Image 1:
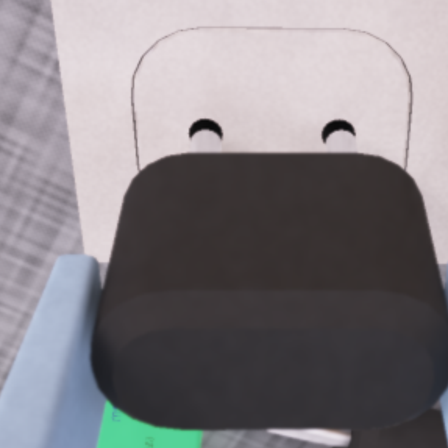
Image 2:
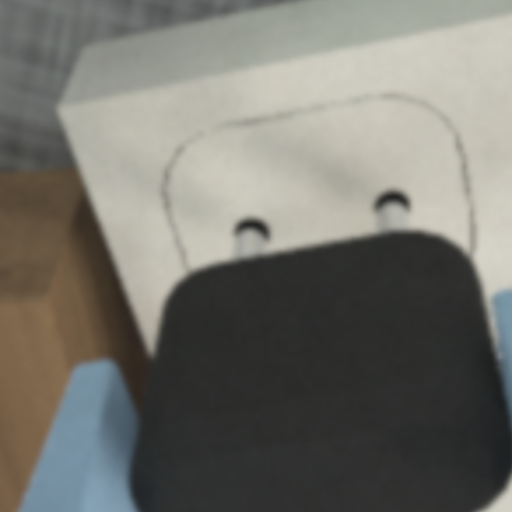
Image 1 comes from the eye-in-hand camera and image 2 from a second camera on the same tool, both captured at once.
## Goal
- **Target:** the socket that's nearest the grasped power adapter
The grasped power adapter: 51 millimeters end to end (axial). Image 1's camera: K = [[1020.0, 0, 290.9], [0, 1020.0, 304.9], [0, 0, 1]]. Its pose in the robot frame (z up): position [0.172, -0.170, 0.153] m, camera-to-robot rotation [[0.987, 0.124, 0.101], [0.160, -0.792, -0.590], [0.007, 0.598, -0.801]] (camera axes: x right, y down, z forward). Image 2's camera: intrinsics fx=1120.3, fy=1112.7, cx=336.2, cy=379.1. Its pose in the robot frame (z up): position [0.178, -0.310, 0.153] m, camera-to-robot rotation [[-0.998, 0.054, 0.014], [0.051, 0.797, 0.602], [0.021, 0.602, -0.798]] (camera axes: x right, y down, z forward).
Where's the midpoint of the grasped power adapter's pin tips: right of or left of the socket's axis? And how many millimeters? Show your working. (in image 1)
Leading end at (273, 142), socket at (272, 134)
Gap along the axis ≈ 2.5 mm
Pushed straight in, it lands at (273, 134)
Its miss has a component of 1.6 px right
Scale that way ≈ 6.98 px/mm
Offset = 1.6 / 6.98 = 0.2 mm
=> Right, 0.2 mm

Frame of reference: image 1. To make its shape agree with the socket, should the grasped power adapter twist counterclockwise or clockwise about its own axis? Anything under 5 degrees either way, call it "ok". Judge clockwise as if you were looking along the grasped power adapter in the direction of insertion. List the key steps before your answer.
Across its leading end, its midline runs from (191, 142) to (355, 142)
Matched to the socket, that would run from (191, 142) to (355, 142)
So it's rolled about 0°
=> ok

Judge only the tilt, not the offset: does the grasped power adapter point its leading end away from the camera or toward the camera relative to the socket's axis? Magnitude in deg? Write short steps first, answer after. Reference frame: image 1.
If it were straight, the grasped power adapter would be seen about 28° from end-on
It's seen about 28° from end-on
Its rear end leans 28 - 28 = 0°
=> 0 degrees
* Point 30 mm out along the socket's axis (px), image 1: (270, 250)
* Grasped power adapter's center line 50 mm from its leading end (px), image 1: (273, 374)
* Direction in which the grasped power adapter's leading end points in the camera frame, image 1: [-0.01, -0.60, 0.80]
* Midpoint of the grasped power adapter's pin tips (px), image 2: (320, 229)
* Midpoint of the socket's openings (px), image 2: (321, 220)
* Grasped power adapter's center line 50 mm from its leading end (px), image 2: (321, 487)
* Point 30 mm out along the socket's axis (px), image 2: (324, 351)
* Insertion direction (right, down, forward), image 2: [-0.02, -0.60, 0.80]
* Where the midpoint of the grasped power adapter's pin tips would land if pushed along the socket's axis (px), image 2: (320, 220)
